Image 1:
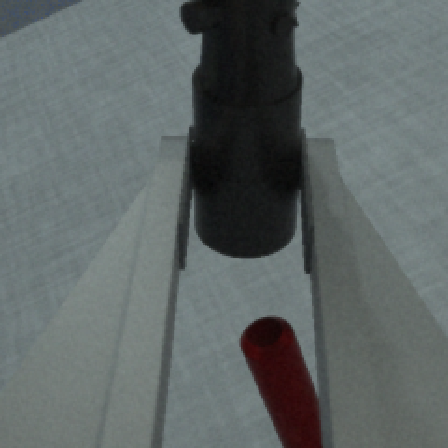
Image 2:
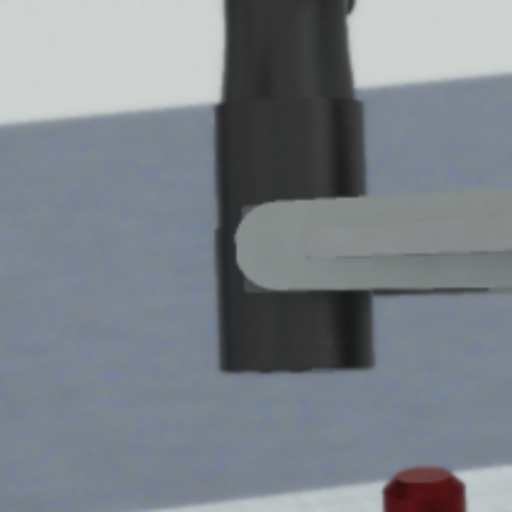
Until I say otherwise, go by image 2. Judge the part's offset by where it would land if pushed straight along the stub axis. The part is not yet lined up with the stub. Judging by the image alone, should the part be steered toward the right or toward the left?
Toward the right
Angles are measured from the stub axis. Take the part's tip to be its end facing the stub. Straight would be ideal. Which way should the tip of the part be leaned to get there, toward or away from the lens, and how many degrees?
Away from the lens, 16°
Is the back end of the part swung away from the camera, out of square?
Yes
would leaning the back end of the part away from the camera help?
no
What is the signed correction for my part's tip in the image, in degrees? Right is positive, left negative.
2°
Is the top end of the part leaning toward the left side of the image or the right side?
Right side
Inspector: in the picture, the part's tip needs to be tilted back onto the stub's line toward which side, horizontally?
Right
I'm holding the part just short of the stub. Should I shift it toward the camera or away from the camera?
I should shift it toward the camera.
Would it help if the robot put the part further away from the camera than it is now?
No
